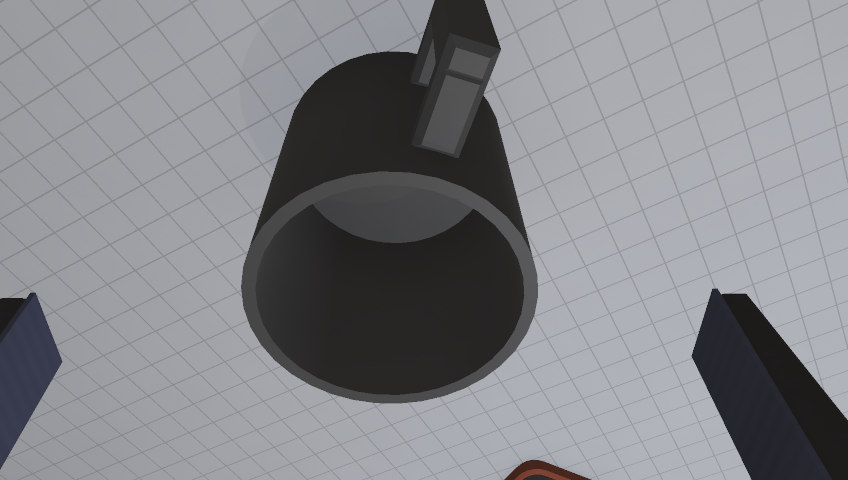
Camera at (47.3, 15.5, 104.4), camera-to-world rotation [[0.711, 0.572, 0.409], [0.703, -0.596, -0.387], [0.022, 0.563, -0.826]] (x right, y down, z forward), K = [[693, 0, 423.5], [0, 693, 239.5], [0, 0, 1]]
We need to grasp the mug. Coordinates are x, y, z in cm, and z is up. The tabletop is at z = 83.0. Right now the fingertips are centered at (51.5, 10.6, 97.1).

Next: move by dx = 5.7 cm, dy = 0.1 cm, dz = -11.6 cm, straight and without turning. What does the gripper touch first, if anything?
The mug

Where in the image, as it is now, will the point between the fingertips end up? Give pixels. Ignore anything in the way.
(527, 170)

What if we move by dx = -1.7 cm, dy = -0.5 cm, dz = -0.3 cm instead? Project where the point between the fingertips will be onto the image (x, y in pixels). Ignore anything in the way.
(263, 264)
